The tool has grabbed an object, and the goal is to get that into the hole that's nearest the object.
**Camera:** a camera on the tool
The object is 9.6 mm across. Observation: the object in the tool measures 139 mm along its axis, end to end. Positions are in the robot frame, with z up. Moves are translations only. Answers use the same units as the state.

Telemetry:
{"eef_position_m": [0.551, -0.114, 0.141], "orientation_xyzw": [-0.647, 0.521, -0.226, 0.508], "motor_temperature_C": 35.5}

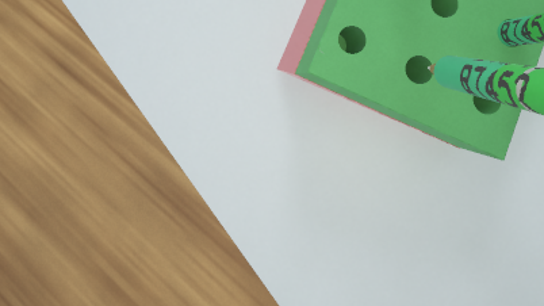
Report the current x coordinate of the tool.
0.551 m

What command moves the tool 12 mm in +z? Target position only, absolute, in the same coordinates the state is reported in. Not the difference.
[0.551, -0.114, 0.153]
